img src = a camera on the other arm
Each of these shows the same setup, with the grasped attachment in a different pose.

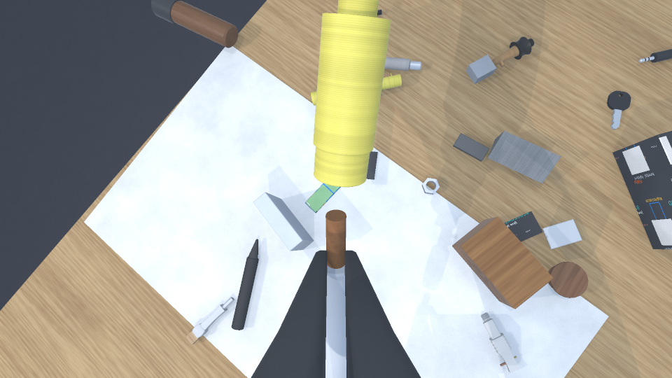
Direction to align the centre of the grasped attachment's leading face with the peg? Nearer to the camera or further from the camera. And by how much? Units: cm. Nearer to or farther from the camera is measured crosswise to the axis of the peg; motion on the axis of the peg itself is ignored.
nearer, 0.3 cm
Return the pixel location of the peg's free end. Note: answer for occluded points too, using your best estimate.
(335, 215)
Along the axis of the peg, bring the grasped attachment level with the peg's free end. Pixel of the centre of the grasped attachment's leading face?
(339, 210)
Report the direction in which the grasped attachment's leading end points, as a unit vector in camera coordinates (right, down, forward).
[-0.09, 0.92, 0.39]

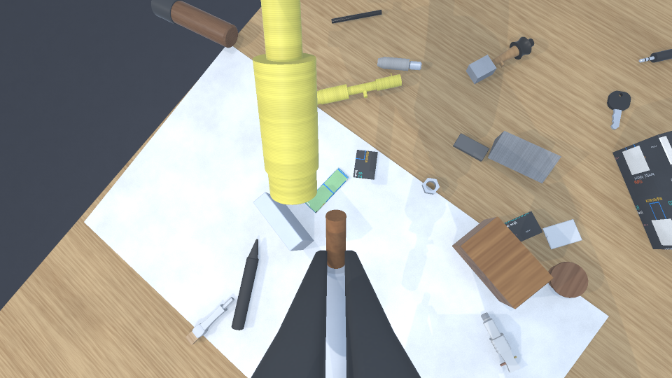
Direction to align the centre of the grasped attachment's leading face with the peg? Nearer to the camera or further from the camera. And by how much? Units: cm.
nearer, 1.3 cm
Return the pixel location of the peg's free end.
(335, 215)
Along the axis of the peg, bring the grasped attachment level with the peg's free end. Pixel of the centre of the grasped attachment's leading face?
(294, 194)
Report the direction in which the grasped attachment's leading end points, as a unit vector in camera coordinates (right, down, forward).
[0.00, 0.86, 0.51]

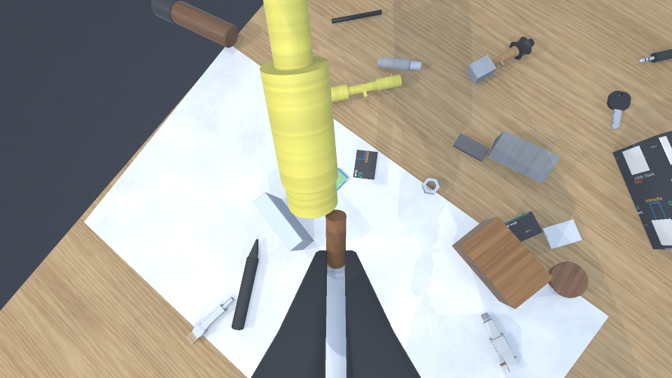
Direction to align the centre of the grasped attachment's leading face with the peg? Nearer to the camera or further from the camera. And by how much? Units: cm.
nearer, 0.5 cm
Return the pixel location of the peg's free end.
(335, 215)
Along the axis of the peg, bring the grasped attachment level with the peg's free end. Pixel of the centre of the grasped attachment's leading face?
(313, 206)
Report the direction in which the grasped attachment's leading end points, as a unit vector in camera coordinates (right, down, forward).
[0.08, 0.83, 0.56]

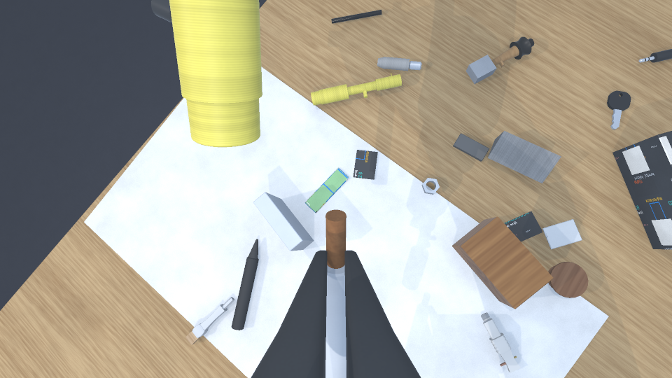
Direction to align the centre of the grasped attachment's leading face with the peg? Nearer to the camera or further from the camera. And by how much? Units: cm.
further, 0.7 cm
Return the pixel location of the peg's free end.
(335, 215)
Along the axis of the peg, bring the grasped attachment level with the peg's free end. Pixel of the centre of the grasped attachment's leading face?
(243, 238)
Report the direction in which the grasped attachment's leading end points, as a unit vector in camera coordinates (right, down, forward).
[-0.05, 0.90, 0.44]

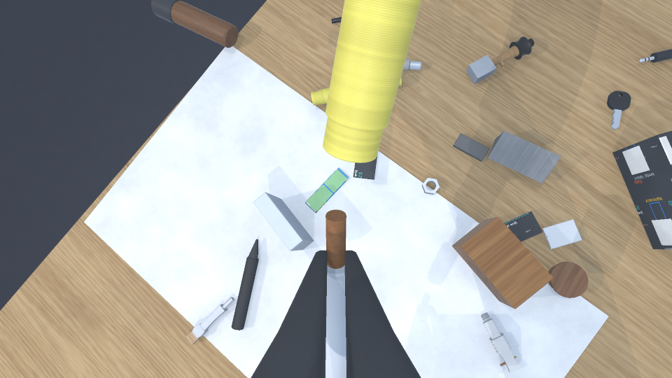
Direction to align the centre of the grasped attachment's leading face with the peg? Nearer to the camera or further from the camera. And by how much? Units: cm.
nearer, 0.2 cm
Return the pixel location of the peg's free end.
(335, 215)
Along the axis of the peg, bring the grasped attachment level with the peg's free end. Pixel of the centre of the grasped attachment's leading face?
(348, 211)
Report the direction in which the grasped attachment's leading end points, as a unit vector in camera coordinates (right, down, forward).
[-0.18, 0.85, 0.49]

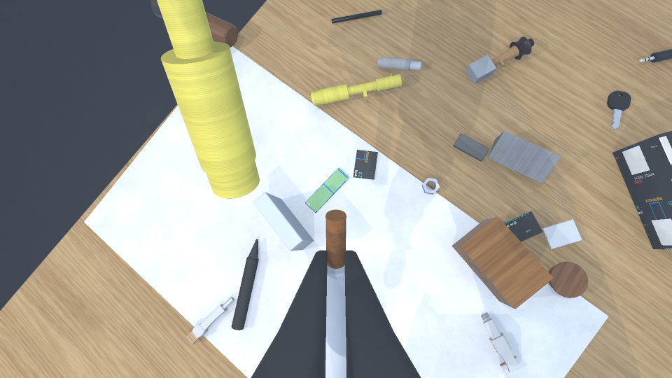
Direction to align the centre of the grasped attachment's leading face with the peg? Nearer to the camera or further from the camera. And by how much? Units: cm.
nearer, 1.8 cm
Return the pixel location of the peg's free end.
(335, 215)
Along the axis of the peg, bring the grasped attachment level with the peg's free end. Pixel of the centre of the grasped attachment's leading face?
(237, 193)
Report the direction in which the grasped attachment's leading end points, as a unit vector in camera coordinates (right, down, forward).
[0.07, 0.78, 0.62]

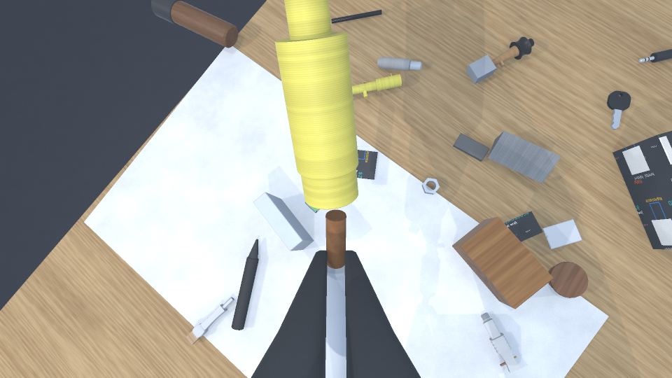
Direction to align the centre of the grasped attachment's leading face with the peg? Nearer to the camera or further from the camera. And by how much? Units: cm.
further, 0.2 cm
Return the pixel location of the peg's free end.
(335, 215)
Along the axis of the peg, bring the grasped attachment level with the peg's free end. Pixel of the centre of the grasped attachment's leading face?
(331, 219)
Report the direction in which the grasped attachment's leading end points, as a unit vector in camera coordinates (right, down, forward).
[0.11, 0.88, 0.45]

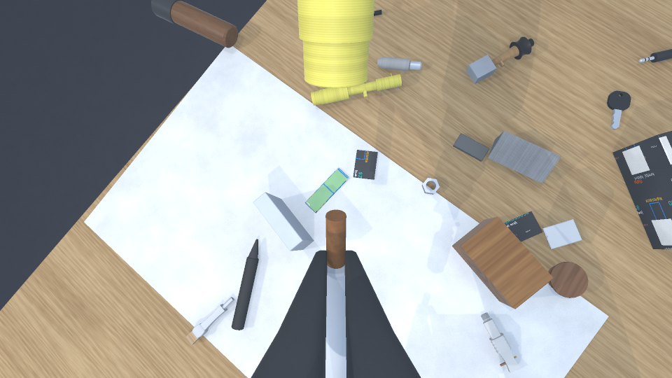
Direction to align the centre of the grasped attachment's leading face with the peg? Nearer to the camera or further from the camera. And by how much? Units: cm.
0.0 cm
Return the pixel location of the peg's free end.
(335, 215)
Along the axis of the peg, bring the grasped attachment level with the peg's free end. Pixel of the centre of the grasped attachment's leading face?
(335, 215)
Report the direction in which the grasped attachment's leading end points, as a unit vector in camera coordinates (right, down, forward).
[0.00, 0.86, 0.51]
